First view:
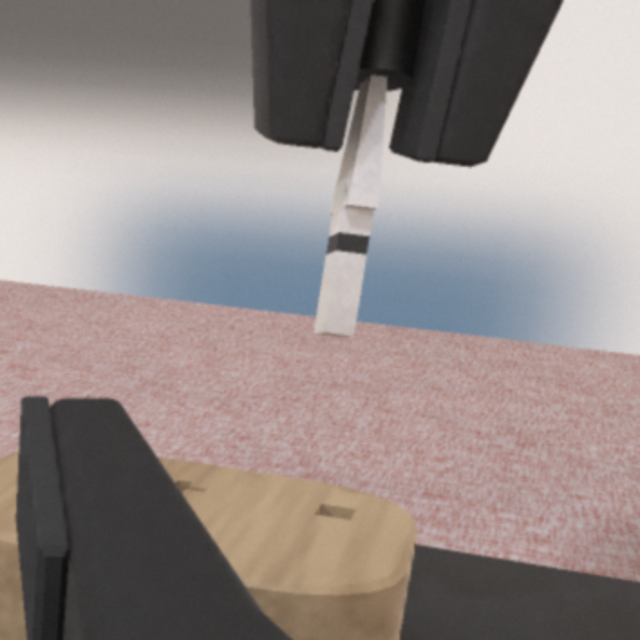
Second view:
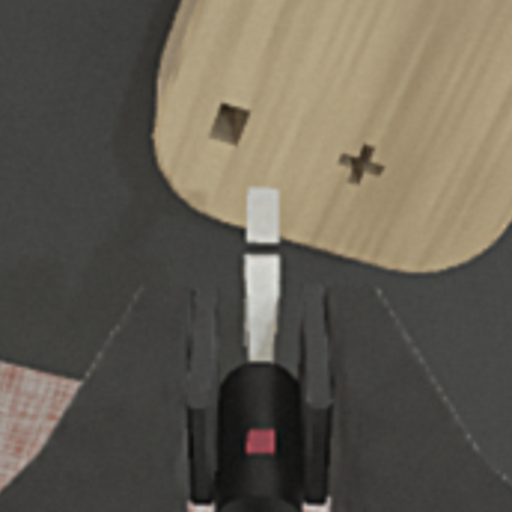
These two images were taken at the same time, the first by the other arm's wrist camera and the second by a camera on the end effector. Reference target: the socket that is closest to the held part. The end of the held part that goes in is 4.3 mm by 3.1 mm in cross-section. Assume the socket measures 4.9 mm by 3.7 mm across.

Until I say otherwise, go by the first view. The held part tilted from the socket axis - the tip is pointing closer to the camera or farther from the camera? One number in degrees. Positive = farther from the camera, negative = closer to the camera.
-12

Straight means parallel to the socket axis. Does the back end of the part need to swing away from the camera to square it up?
No

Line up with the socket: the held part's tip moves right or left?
right

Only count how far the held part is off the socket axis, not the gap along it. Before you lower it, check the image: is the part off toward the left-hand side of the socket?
Yes

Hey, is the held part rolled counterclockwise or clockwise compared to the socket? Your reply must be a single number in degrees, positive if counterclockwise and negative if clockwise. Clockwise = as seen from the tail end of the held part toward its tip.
19
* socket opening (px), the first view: (335, 511)
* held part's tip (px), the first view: (333, 334)
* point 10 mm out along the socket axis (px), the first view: (349, 419)
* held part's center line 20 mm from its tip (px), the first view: (364, 138)
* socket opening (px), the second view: (229, 124)
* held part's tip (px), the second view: (262, 203)
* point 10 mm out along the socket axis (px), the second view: (231, 163)
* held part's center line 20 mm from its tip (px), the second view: (260, 348)
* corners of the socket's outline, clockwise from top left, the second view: (221, 101), (251, 111), (237, 146), (207, 137)
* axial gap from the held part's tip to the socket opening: 19 mm
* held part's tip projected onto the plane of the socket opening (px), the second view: (254, 125)
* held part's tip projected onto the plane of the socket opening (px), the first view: (307, 509)

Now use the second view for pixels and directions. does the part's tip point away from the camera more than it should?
no
